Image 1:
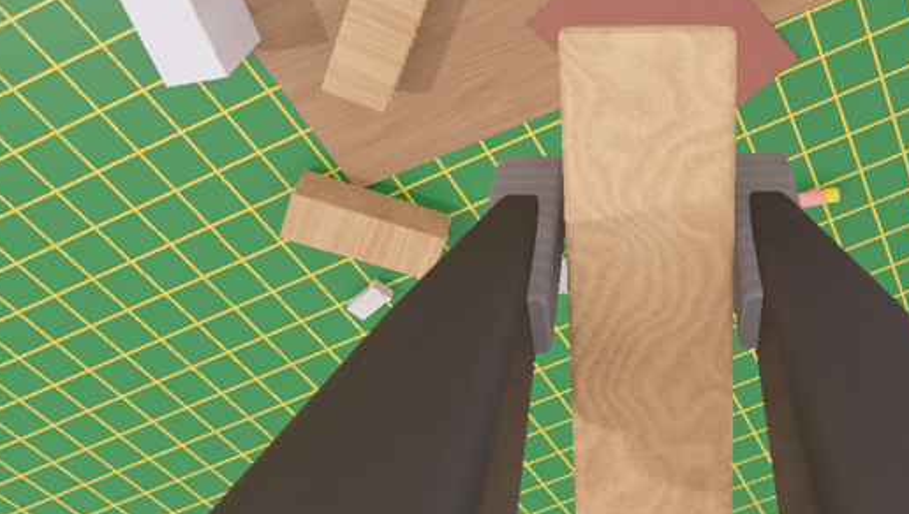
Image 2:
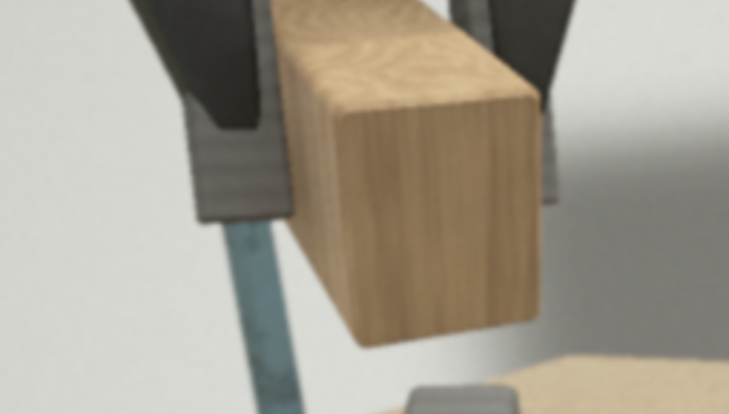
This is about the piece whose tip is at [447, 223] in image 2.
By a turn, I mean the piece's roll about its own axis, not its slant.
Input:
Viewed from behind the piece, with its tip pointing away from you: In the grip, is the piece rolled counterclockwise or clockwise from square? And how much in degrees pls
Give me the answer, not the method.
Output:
Clockwise, 4 degrees

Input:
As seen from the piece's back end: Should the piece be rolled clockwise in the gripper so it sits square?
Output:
No

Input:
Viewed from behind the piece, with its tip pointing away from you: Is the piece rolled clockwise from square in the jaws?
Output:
Yes

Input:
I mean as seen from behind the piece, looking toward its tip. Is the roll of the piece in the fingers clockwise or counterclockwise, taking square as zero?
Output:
Clockwise

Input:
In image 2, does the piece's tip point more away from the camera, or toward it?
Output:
Toward
